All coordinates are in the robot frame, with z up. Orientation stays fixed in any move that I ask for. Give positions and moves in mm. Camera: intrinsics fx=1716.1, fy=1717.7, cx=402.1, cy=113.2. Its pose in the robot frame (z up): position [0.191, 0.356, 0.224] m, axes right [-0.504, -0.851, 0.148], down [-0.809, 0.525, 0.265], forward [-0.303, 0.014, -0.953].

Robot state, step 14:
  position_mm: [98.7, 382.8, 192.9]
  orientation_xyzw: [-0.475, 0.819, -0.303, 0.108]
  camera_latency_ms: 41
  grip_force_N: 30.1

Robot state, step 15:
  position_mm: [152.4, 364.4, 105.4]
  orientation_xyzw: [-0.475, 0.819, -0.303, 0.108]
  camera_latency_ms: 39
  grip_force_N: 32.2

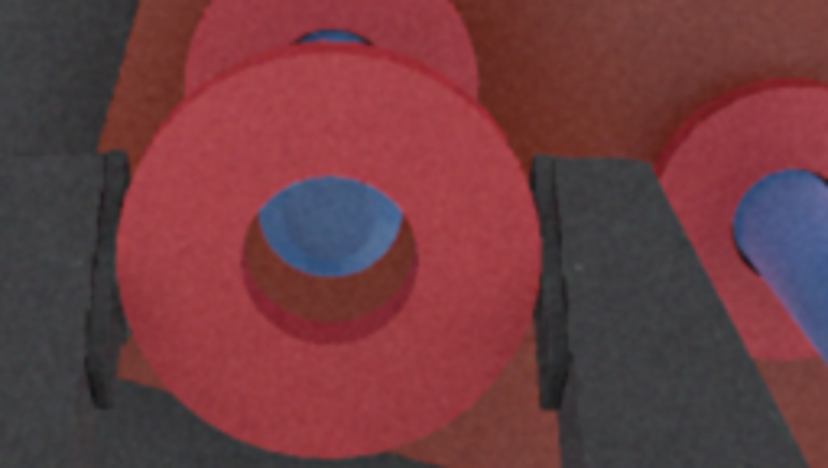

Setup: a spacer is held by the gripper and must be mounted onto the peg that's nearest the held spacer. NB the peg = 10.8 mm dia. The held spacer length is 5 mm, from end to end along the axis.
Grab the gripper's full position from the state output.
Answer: [152.4, 364.4, 105.4]

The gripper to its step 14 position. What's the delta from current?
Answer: [-53.7, 18.4, 87.5]

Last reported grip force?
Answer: 32.2 N

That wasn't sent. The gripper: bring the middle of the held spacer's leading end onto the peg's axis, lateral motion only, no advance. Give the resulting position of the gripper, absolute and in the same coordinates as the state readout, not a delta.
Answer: [152.4, 364.4, 105.4]
